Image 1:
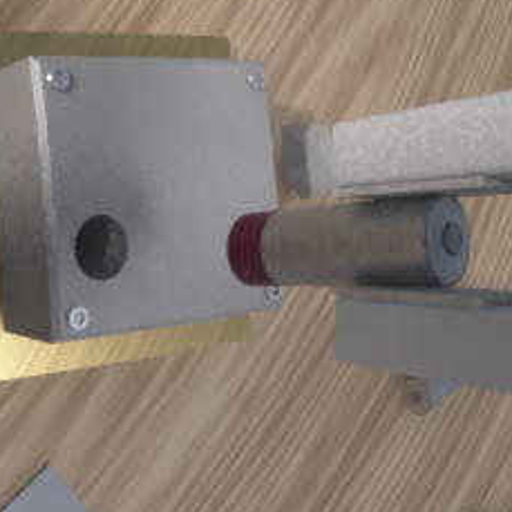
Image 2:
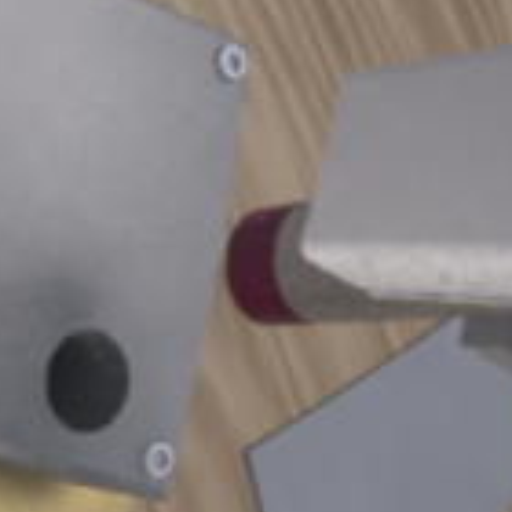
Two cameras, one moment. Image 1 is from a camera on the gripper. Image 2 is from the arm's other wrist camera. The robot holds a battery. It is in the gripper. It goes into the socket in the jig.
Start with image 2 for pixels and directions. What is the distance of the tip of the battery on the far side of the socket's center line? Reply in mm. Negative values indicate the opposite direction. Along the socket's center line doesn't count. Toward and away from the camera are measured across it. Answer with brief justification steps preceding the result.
Image 2: tip at (267,267), socket at (88,381)
Image 1: tip at (251,249), socket at (101,247)
Let g be the gap along the axis, d the offset away from image 2's camera, and s the offset downward in image 2
s ≈ -14.4 mm
In image 2 it looks 22.5 mm out along the axis: 0.54 g + 0.84 d + 0.06 s = 22.5
In image 1 it looks 0.0 mm across the axis (down is positive): 0.94 d + 0.35 s = 0.0
Solving: g = 34.9 mm, d = 5.4 mm
Answer: +5.4
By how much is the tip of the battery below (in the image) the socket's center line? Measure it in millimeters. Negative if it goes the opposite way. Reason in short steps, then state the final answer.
Tip at (267,267), socket at (88,381)
Gap along the axis ≈ 34.6 mm
Pushed straight in, it lands at (118,279)
Its miss has a component of 101.2 px toward the top of the picture
Scale that way ≈ 7.02 px/mm
Offset = 101.2 / 7.02 = 14.4 mm
Answer: -14.4
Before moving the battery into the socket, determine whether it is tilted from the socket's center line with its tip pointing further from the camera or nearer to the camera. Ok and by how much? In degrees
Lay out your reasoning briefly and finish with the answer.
If it were straight, the battery would be seen about 40° from end-on
It's seen about 38° from end-on
Its rear end leans 40 - 38 = 2° nearer to the camera, so its tip points further from the camera
Answer: further, 2°
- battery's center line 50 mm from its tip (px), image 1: (449,239)
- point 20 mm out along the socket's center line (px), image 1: (151,248)
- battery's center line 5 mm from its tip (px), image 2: (291,264)
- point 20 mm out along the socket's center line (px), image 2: (167,384)
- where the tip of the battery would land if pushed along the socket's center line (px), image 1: (155,248)
